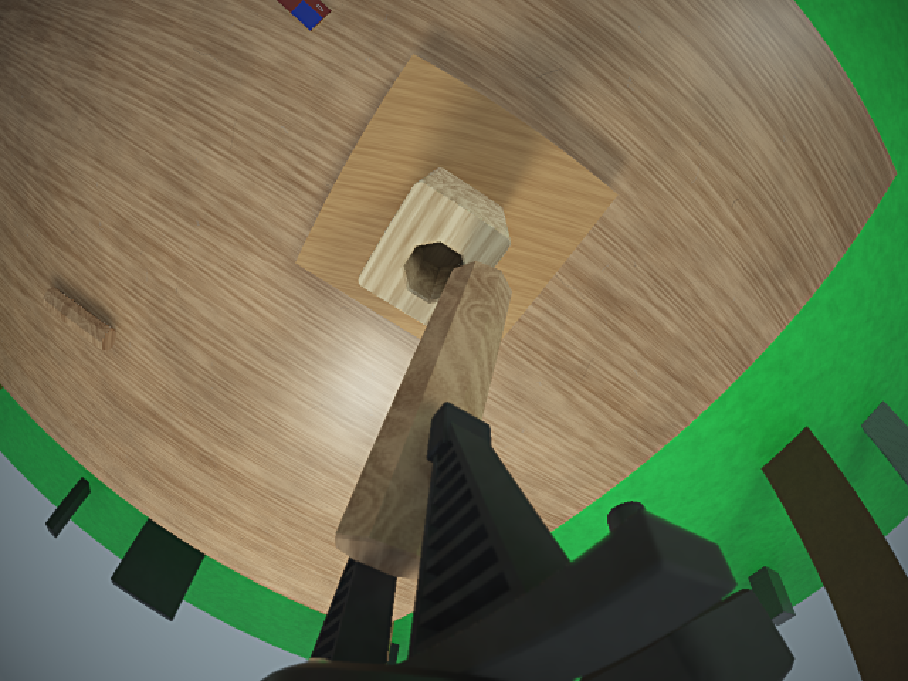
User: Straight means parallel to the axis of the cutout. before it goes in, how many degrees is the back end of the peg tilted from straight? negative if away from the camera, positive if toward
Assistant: -14.7°
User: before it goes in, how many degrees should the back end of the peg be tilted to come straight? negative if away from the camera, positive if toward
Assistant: +14.7°
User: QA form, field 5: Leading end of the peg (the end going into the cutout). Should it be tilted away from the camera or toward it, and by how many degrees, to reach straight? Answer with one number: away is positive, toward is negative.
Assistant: 14.7°
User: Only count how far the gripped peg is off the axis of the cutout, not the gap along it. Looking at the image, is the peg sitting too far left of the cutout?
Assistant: No
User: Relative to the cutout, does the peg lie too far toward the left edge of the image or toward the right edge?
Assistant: It lies too far toward the right edge.
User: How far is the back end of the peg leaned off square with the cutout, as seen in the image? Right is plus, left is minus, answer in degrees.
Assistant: -7.0°
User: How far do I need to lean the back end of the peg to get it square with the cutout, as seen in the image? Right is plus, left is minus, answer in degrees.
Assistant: 7.0°
